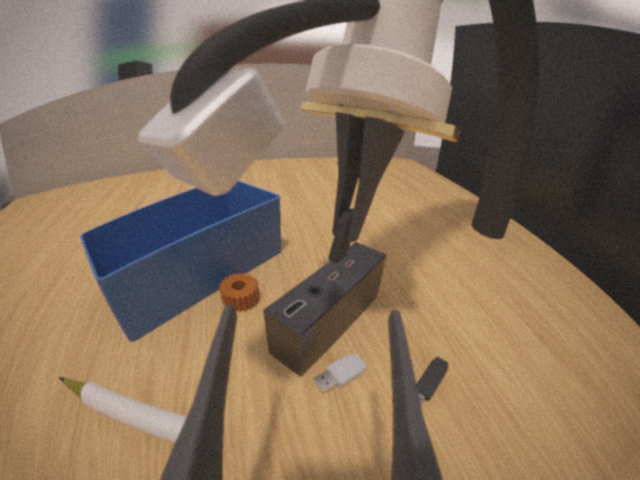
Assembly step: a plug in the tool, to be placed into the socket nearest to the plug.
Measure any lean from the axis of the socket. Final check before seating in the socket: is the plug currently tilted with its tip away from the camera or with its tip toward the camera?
It is tilted with its tip 4° away from the camera.
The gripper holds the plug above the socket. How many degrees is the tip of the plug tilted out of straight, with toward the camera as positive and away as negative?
-4°
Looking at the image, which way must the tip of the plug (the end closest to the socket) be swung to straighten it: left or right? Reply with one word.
right
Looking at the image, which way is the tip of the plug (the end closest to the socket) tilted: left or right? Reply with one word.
left
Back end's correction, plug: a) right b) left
b
